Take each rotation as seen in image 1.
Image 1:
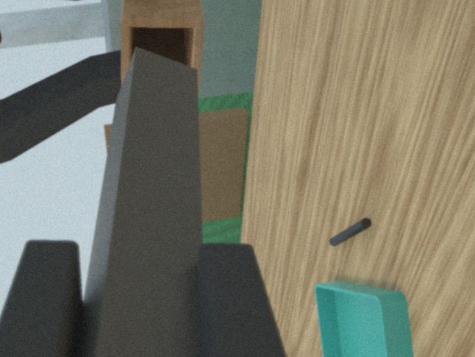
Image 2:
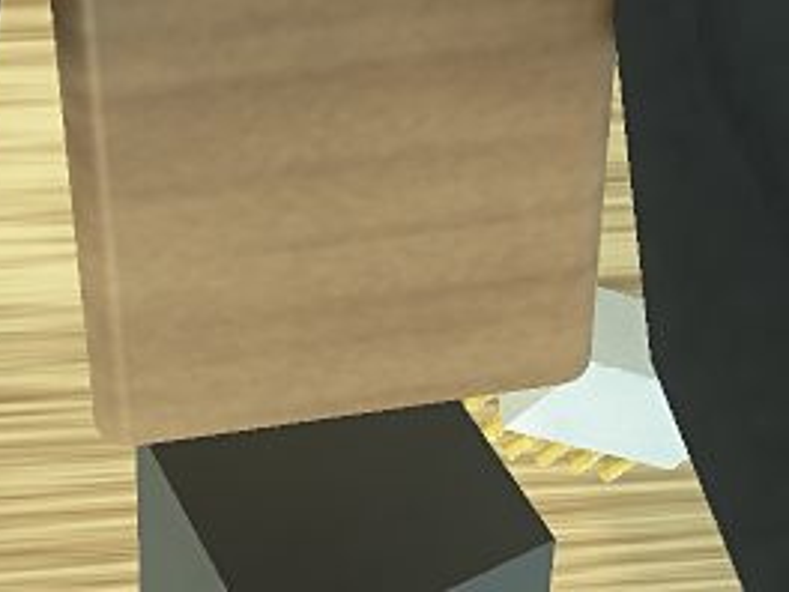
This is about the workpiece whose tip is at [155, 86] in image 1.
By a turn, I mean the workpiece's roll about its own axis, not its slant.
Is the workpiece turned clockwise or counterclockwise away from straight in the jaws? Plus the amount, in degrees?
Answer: clockwise, 19°

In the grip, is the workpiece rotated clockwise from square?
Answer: yes

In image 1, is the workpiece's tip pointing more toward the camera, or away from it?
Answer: away
